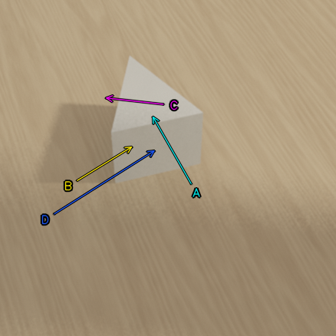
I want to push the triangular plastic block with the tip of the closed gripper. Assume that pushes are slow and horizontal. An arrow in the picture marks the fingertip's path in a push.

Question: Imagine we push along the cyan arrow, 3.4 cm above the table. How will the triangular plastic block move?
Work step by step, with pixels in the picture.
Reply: The push goes from (191, 183) to (153, 116).
In the picture, it goes mostly up.
The center of mass is at (148, 125). Projected to the push's height, it's at (148, 106).
The push's line passes through the center of mass.
Pushing up, through the center of mass, slides it with almost no turn.
Answer: It slides along with almost no turn.
